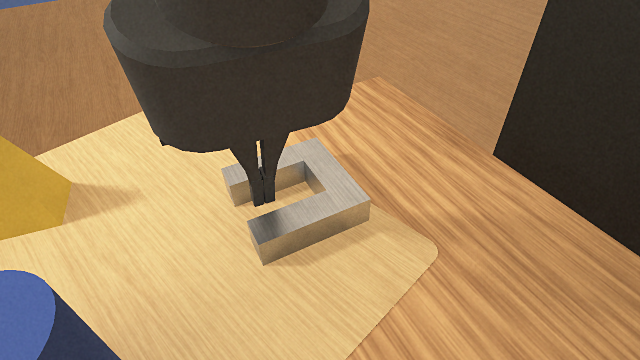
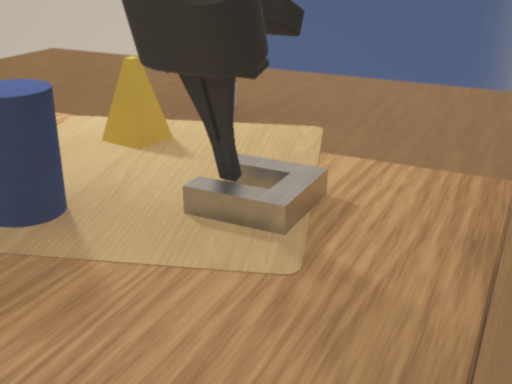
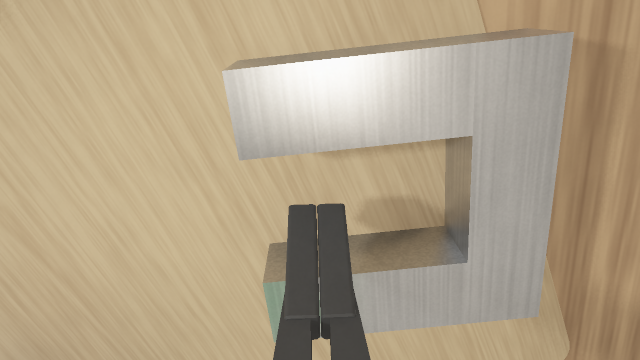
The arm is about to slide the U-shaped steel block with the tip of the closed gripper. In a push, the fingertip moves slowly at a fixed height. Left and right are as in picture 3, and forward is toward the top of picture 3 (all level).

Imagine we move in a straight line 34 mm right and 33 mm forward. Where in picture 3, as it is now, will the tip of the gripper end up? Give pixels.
(437, 110)

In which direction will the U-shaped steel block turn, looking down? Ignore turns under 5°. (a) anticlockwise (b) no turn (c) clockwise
c
